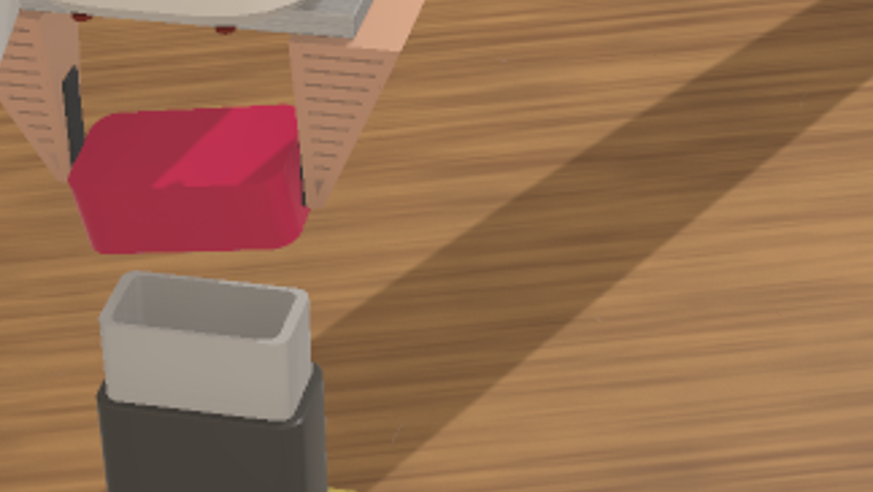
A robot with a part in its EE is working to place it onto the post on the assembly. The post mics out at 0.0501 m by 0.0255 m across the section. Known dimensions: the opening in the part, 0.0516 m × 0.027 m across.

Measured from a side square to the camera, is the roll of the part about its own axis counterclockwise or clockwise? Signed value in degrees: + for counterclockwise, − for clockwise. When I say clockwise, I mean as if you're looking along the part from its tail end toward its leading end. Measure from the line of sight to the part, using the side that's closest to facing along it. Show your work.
Across its leading end, its midline runs from (102, 216) to (311, 209)
Square to the camera, that would run from (98, 246) to (311, 178)
So it's rolled about 26° clockwise
So: -26

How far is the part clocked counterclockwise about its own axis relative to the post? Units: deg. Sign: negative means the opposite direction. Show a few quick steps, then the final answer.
Across its leading end, its midline runs from (102, 216) to (311, 209)
Matched to the post, that would run from (102, 216) to (311, 209)
So it's rolled about 0°
So: 0

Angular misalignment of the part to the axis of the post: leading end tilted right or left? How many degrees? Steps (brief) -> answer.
Leading end at (205, 212)
10 mm back along its center line: (194, 180)
If it were straight, that would be at (202, 177)
The difference has a component of 7.7 px left
At about 4.07 px/mm, that's 7.7 / 4.07 = 1.9 mm
Its tail end leans asin(1.9 / 10) = 11° that way, so its leading end points right
So: right, 11°

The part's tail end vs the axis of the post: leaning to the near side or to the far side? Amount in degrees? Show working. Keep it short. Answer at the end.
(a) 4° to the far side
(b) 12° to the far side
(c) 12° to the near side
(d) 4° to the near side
If it were straight, the part would be seen about 59° from end-on
It's seen about 55° from end-on
Its tail end leans 59 - 55 = 4° to the near side, so its leading end points to the far side
So: d

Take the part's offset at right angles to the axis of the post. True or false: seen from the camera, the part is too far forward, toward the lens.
False

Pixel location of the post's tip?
(204, 306)

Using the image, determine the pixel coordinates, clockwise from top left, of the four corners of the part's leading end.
(119, 177), (325, 169), (296, 249), (84, 255)

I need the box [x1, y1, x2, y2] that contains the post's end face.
[94, 269, 311, 346]

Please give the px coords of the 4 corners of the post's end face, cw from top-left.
(125, 269), (311, 290), (286, 346), (94, 323)

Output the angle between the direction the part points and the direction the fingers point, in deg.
12°

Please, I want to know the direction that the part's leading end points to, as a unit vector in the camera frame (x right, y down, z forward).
[0.23, 0.66, 0.72]

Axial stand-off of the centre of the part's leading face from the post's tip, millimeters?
24.5 mm

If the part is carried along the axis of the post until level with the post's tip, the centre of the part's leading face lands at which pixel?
(211, 295)
